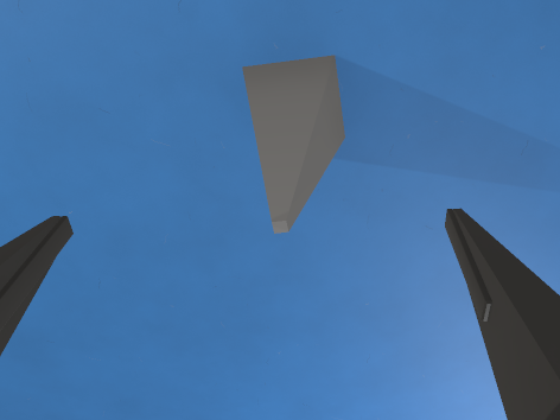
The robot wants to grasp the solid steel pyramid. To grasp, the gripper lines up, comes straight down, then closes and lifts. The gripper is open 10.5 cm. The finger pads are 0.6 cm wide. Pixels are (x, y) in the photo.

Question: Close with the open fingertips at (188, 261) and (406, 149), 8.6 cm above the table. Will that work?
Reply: No.
